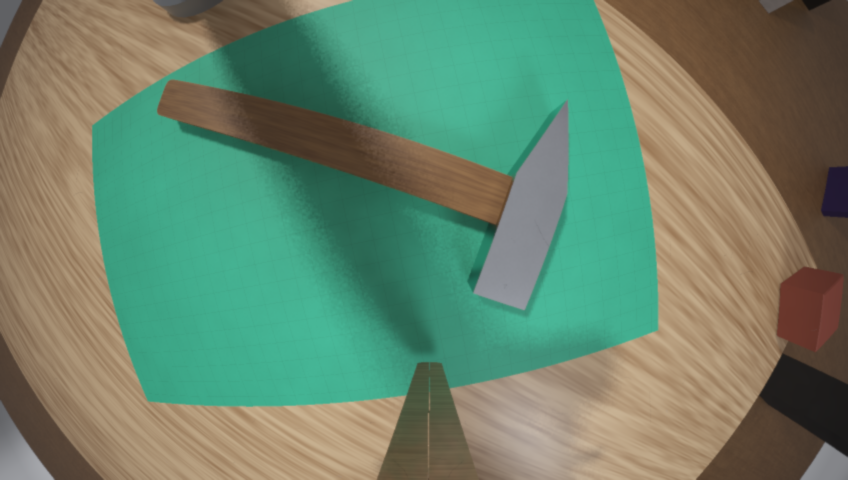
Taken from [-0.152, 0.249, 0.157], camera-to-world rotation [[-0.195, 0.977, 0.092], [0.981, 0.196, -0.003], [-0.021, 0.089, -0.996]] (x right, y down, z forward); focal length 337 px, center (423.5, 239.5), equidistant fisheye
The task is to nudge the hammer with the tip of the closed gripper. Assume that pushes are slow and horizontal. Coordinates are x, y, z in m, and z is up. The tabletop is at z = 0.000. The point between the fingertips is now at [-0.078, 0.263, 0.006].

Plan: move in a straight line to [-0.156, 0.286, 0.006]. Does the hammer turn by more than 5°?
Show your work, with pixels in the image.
The push goes from [429, 365] to [511, 216].
In the image, it goes mostly up.
The center of mass is at [496, 206].
The push's line passes right of the center of mass.
Pushing up, right of the center of mass, turns it counterclockwise.
Answer: Yes

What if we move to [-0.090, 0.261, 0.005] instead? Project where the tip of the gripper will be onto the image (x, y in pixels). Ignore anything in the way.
[430, 341]

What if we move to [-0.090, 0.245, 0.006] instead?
[396, 335]

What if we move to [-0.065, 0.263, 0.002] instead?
[424, 384]

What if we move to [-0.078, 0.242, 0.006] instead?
[387, 356]

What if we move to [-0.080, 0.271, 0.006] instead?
[446, 365]
